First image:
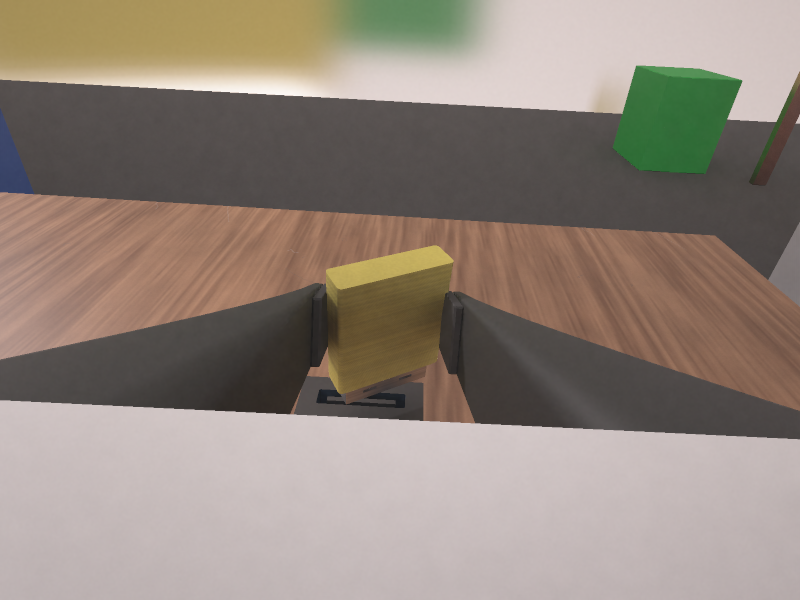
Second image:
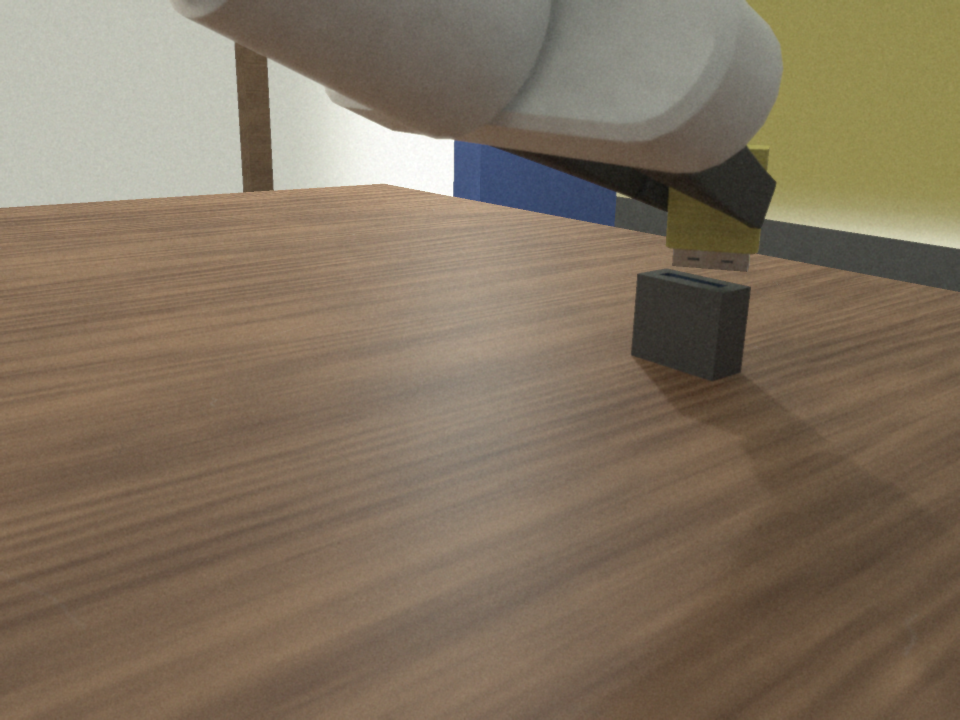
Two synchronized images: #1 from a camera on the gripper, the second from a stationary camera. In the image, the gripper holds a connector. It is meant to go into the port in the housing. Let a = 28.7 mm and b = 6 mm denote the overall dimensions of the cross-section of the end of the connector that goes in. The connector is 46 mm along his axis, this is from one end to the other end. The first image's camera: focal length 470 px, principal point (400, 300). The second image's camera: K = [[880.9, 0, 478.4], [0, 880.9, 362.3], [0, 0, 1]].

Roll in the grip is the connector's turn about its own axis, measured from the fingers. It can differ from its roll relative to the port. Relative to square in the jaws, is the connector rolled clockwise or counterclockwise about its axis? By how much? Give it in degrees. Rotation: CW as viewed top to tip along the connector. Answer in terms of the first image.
counterclockwise, 28°

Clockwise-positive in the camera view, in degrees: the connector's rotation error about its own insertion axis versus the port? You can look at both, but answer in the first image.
-31°

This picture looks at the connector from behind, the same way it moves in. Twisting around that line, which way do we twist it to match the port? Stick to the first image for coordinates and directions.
Clockwise.

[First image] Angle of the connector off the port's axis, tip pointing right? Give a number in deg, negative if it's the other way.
-2

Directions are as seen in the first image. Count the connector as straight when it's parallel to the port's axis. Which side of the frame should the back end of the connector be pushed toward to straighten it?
Left

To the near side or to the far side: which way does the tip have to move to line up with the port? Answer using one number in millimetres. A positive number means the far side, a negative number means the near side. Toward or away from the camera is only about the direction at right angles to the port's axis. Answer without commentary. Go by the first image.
-0.1

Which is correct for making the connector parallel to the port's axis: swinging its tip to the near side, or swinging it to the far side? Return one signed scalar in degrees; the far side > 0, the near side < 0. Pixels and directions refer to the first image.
-5

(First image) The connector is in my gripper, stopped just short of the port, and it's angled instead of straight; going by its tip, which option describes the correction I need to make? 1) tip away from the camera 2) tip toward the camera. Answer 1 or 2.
2

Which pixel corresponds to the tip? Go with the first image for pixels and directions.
(383, 384)

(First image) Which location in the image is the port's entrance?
(361, 398)

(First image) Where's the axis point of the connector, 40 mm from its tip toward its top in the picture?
(390, 285)

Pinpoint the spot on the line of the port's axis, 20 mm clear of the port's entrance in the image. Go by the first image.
(361, 351)

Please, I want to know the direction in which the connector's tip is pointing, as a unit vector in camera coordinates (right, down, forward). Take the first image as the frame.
[-0.07, 0.79, 0.61]

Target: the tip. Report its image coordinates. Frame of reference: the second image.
(710, 266)

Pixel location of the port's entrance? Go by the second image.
(692, 279)

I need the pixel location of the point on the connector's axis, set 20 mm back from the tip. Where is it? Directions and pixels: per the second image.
(714, 216)

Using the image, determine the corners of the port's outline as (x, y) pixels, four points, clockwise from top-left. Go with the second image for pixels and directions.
(658, 274), (668, 272), (728, 285), (718, 287)

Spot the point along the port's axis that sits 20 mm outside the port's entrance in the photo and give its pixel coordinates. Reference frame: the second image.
(697, 229)

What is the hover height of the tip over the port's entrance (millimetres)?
6.4 mm

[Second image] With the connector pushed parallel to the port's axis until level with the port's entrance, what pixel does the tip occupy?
(708, 283)

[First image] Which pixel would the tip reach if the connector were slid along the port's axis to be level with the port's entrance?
(382, 398)

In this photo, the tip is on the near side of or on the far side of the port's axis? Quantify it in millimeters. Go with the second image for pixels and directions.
near side, 3.6 mm

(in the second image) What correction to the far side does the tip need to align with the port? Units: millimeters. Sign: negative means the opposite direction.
3.6
